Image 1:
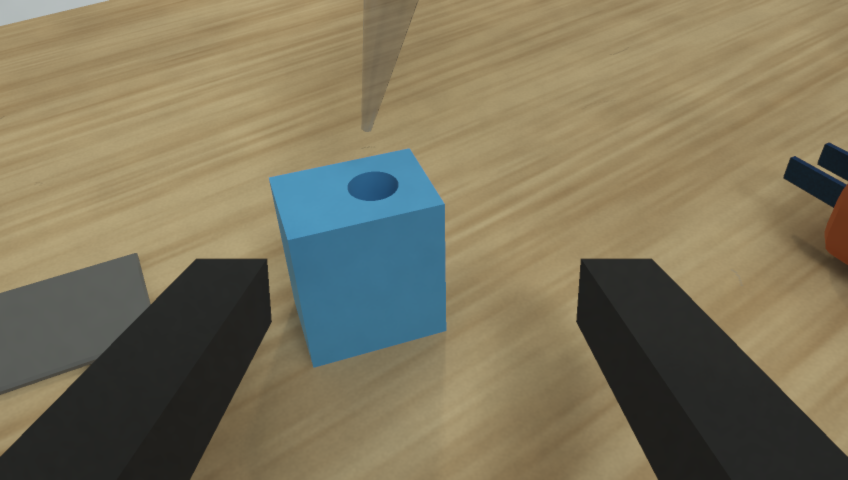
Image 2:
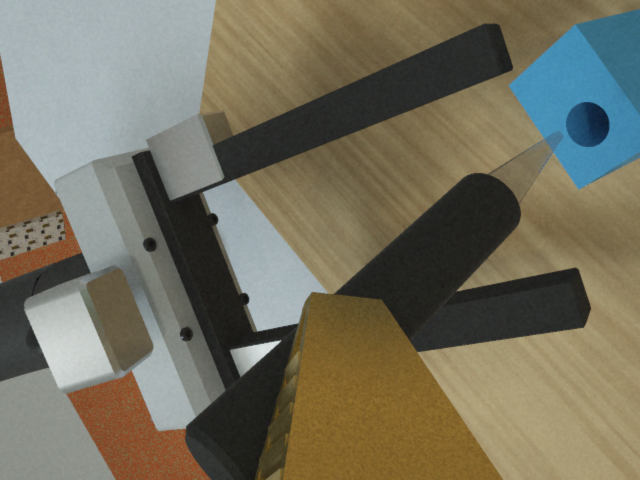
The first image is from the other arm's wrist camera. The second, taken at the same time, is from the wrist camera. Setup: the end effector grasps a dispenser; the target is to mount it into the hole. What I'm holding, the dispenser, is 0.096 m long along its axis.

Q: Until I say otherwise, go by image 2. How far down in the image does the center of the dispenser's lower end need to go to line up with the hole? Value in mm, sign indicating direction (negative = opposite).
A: 0.3
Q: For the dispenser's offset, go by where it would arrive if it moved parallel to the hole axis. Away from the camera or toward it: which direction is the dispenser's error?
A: Toward the camera.
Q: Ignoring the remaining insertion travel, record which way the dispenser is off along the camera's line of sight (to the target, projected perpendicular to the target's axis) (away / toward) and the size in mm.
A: Toward, 0.7 mm
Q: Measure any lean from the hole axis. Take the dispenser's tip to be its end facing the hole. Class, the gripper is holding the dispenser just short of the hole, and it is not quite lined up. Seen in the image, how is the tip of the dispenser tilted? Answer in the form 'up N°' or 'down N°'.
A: up 14°
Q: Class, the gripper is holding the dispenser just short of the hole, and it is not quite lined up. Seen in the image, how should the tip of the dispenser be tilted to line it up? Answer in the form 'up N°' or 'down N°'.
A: down 14°
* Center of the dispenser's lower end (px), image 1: (366, 129)
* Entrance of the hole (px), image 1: (373, 185)
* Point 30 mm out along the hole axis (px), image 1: (359, 40)
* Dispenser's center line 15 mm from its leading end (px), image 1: (380, 54)
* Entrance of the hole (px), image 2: (587, 124)
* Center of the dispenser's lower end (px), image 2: (558, 135)
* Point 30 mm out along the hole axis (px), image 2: (506, 158)
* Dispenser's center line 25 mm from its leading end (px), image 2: (497, 194)
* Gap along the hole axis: 12.4 mm
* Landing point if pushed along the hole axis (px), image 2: (589, 122)
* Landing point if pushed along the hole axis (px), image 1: (371, 184)
